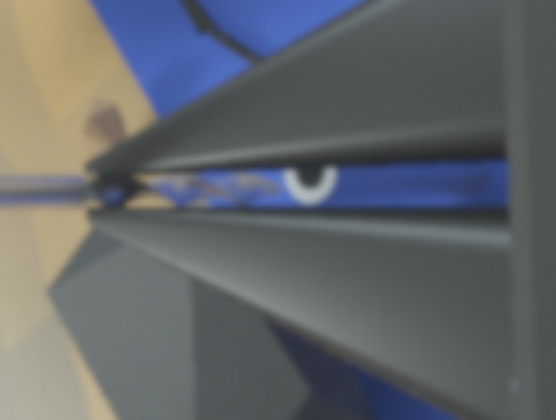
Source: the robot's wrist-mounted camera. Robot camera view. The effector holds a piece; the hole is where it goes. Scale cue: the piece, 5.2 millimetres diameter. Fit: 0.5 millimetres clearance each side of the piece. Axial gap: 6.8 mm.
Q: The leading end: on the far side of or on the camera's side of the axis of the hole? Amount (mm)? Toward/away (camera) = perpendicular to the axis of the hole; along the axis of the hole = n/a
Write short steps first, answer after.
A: Leading end at (272, 188), hole at (309, 172)
Gap along the axis ≈ 6.8 mm
Pushed straight in, it lands at (297, 188)
Its miss has a component of 12.6 px away from the camera
Scale that way ≈ 4.7 px/mm
Offset = 12.6 / 4.7 = 2.7 mm
=> 2.7 mm to the far side
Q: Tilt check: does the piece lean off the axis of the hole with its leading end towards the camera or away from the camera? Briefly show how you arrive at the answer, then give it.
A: If it were straight, the piece would be seen about 39° from end-on
It's seen about 47° from end-on
Its rear end leans 47 - 39 = 8° away from the camera, so its leading end points towards the camera
=> Towards
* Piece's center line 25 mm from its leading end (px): (154, 191)
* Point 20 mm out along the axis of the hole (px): (231, 172)
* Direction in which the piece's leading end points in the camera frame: [0.86, 0.00, 0.51]
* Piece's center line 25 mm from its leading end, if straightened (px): (168, 191)
